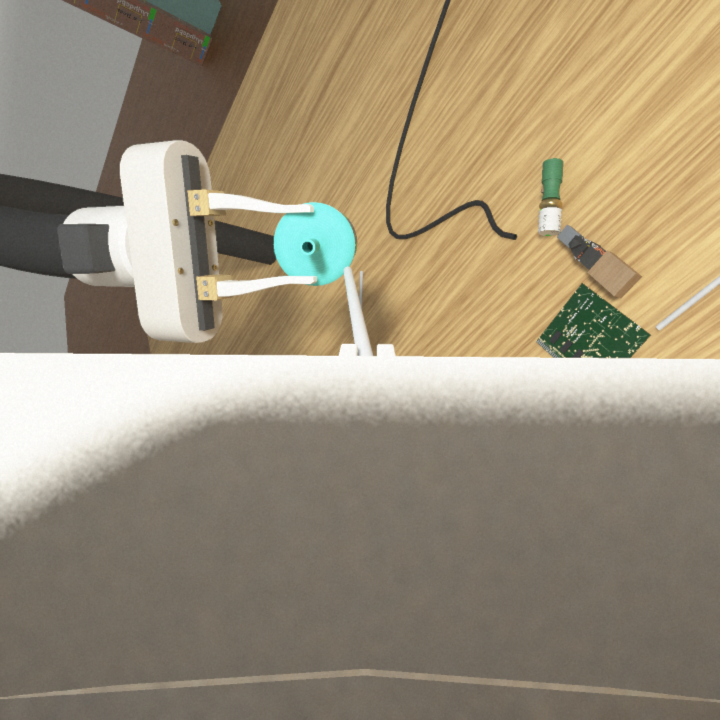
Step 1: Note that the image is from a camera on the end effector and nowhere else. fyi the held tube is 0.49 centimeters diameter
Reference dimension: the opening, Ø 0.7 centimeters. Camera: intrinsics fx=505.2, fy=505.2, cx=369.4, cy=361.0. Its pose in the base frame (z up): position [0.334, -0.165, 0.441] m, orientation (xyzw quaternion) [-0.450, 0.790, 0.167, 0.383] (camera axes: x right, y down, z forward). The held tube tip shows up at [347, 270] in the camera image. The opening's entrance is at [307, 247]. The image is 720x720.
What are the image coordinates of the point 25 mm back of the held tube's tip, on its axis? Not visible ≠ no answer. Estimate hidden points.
[349, 279]

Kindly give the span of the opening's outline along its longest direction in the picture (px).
12

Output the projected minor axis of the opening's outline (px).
11

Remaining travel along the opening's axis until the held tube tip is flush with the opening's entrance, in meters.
Unclear from nearly end-on: about 0.024 to 0.057 m. A look from the side would settle it.

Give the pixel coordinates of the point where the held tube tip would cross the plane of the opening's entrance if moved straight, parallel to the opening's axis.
[349, 267]

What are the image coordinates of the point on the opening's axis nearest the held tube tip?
[301, 248]

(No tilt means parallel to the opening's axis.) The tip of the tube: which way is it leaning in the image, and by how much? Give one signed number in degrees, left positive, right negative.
4°

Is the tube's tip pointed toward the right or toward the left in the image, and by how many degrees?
Toward the left, 4°

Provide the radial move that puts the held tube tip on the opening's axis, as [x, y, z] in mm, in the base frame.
[16.3, 6.9, 22.6]

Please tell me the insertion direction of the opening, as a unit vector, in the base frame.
[0.65, 0.45, -0.61]

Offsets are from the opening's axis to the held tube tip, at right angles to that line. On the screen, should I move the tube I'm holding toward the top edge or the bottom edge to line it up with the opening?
top

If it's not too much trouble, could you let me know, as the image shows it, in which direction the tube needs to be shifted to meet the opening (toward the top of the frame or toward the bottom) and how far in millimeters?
Toward the top of the frame, 12 mm

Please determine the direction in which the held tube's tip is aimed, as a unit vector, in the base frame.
[0.74, 0.43, -0.52]

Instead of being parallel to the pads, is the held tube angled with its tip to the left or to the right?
Left

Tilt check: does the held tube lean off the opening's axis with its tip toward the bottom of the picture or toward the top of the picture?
Up
